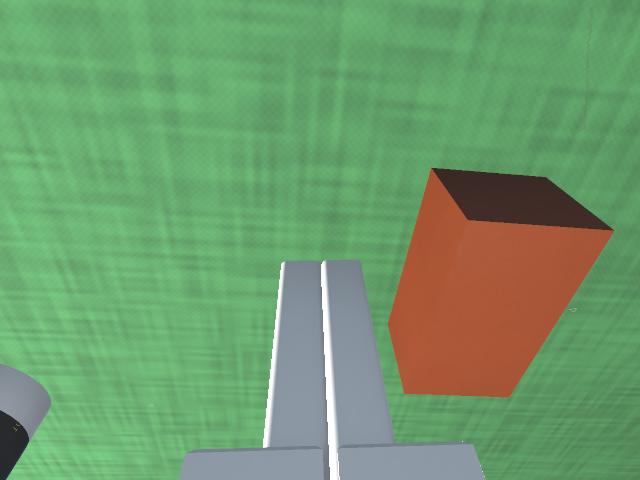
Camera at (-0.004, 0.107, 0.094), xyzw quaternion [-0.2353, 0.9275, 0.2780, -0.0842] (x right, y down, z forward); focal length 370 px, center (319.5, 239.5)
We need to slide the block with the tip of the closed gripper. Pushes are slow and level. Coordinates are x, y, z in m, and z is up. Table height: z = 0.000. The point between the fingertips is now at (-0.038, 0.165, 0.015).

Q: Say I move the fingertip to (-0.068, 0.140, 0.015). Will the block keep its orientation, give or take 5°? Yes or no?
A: No
